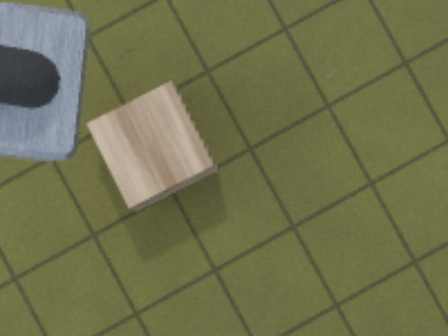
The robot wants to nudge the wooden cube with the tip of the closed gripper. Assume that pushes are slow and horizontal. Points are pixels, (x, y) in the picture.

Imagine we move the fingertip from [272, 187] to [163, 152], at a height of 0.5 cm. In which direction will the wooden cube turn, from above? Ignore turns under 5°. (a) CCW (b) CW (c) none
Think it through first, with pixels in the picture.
In the picture, it goes mostly left.
The center of mass is at [153, 147].
The push's line passes through the center of mass.
Pushing left, through the center of mass, slides it with almost no turn.
Answer: c
